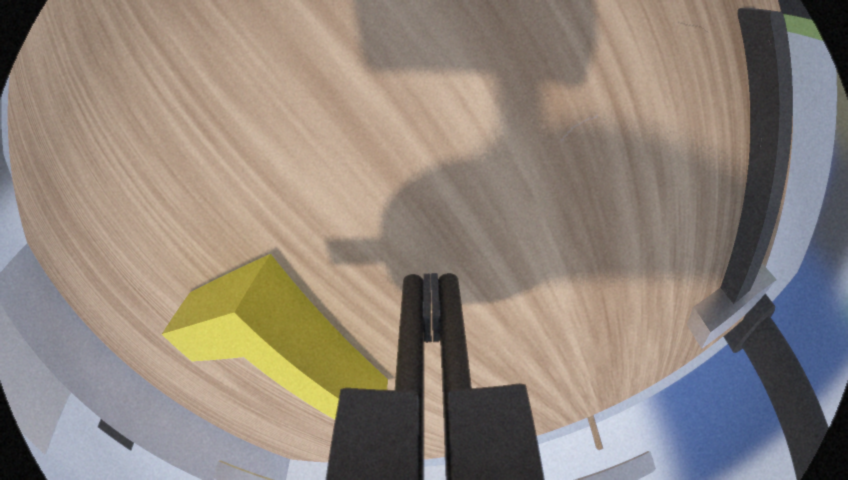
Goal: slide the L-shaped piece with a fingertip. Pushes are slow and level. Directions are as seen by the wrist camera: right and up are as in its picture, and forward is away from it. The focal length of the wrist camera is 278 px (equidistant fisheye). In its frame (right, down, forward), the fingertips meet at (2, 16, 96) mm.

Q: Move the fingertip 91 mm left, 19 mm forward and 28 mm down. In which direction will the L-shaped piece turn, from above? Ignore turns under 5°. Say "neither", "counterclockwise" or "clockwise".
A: counterclockwise
